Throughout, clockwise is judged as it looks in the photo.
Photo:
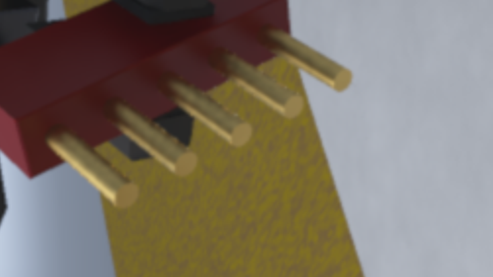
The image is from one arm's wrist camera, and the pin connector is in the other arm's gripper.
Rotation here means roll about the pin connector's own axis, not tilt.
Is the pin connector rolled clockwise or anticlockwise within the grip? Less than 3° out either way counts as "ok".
anticlockwise
